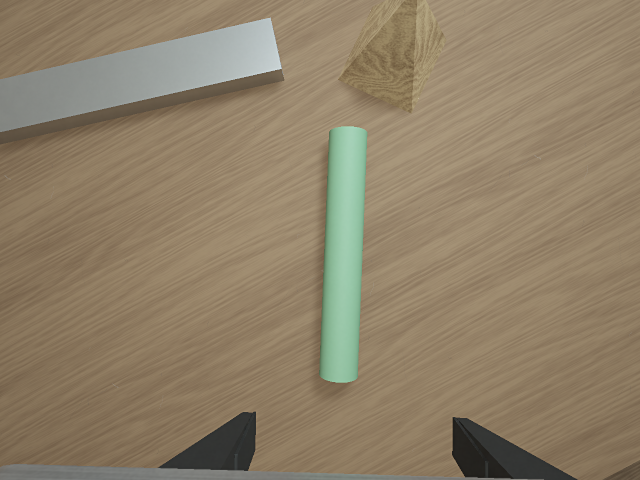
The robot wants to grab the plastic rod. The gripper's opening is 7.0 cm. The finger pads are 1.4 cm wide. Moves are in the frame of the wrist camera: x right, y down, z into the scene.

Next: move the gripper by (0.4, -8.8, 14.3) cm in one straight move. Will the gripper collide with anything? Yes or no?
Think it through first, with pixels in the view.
Path of the gripper's tip: (353, 433) to (340, 215)
Height above the table: 12.8 cm to -1.3 cm
After 15.3 cm, a finger hits the table at (390, 216).
Answer: Yes
